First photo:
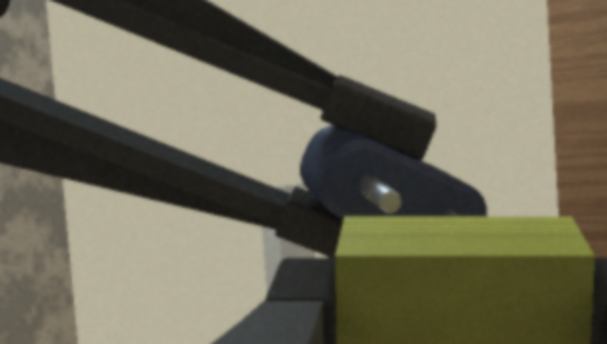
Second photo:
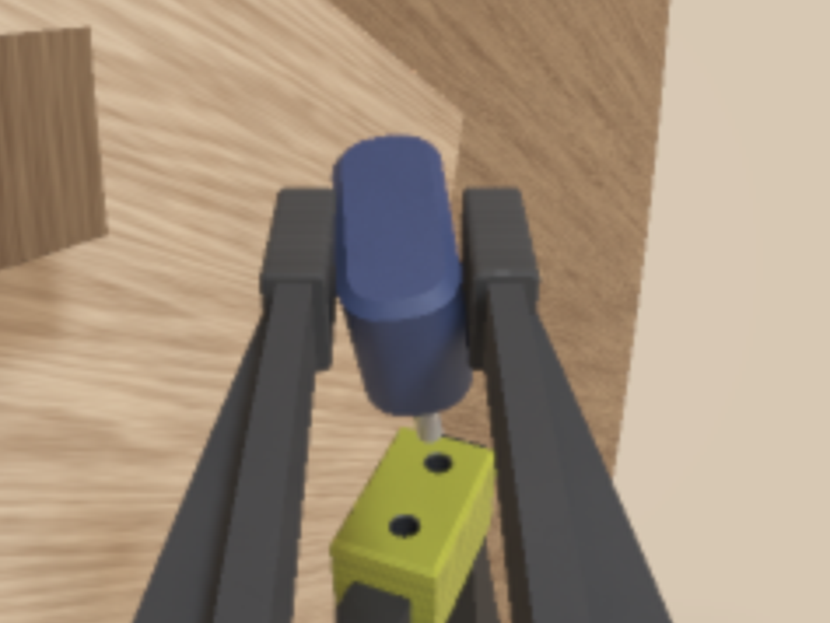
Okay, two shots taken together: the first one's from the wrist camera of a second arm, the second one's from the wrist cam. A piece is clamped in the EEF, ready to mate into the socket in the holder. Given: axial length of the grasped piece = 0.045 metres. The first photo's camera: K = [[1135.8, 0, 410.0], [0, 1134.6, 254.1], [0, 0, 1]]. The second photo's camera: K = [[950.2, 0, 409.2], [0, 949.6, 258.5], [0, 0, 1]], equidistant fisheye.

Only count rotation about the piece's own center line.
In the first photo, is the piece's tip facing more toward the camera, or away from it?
Toward
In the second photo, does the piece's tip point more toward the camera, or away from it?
Away
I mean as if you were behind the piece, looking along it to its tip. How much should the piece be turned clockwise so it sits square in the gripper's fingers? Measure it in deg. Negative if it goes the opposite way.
+4.4
